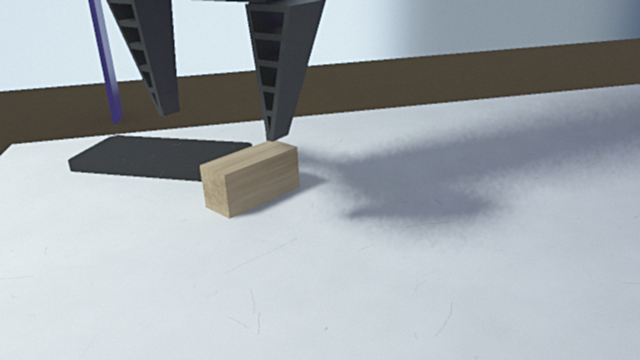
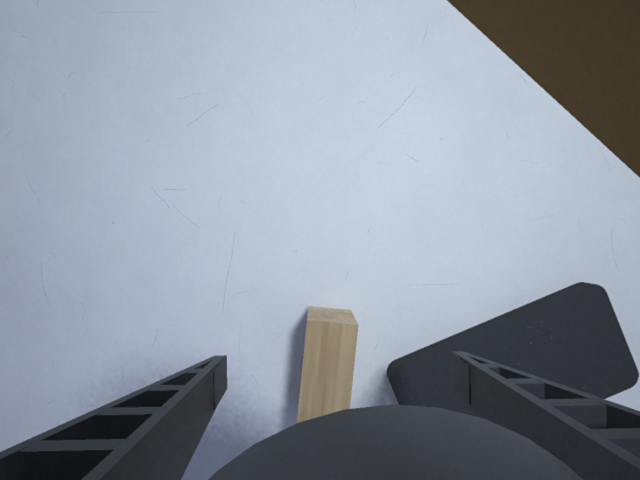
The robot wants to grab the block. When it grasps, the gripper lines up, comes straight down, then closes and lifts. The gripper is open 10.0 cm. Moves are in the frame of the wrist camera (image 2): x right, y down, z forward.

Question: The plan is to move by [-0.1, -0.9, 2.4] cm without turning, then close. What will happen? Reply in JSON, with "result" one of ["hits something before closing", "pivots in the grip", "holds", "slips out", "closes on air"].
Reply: {"result": "closes on air"}

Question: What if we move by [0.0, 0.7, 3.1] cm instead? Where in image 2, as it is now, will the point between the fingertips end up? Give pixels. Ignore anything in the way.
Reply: [335, 357]

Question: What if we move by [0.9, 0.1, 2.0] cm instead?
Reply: [354, 354]
